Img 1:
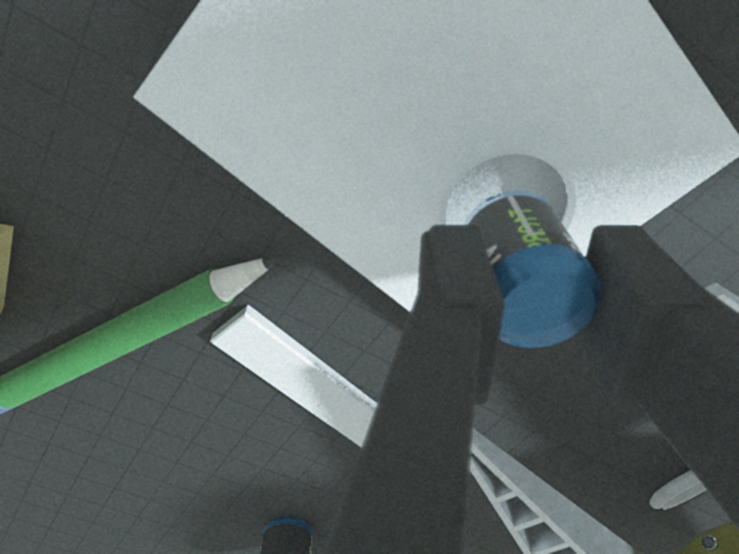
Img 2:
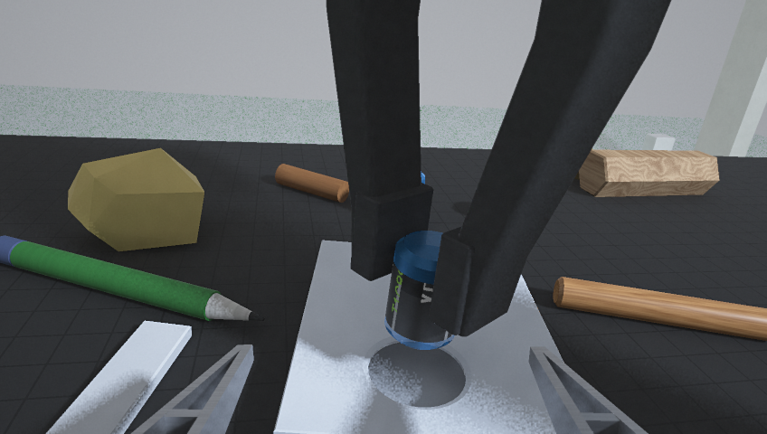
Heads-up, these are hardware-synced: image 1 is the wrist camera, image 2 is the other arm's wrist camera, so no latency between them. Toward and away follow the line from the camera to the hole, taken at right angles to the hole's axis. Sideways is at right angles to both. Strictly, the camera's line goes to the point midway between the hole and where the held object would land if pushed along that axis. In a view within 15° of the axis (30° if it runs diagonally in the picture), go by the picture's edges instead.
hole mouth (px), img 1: (507, 213)
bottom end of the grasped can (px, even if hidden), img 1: (505, 229)
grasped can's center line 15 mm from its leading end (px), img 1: (524, 267)
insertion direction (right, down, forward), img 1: [0.00, -0.58, 0.82]
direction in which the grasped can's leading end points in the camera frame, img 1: [-0.04, -0.58, 0.82]
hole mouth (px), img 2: (417, 368)
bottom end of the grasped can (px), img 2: (418, 330)
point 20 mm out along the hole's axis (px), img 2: (425, 312)
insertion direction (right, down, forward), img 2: [-0.09, 0.91, 0.41]
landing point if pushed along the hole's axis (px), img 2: (414, 360)
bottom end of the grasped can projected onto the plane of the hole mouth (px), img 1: (496, 205)
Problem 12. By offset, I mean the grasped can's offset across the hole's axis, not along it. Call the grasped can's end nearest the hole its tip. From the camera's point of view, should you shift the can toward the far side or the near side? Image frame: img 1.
The far side
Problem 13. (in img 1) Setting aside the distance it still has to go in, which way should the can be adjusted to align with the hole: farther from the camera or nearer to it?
Farther
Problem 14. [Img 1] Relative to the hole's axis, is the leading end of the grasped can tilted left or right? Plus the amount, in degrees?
2 degrees left
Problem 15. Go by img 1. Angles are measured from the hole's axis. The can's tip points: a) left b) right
a
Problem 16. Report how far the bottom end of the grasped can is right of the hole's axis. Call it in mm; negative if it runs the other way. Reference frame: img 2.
-1.1
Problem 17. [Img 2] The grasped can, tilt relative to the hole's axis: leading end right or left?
left
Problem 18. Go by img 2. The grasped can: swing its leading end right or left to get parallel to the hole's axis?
right
